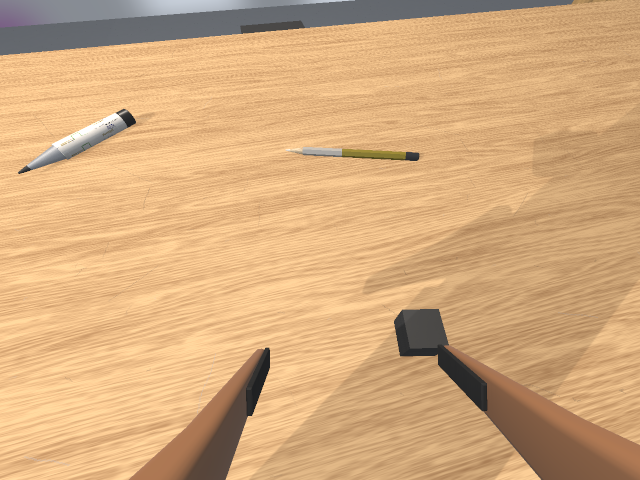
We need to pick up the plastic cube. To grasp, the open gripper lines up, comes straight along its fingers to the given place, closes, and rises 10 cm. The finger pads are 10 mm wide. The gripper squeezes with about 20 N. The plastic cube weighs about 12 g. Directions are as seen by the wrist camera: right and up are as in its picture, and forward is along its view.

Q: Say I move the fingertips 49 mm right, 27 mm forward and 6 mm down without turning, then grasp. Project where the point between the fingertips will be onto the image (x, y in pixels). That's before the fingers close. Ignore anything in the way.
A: (432, 346)

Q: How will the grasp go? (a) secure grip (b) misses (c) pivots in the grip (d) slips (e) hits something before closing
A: b
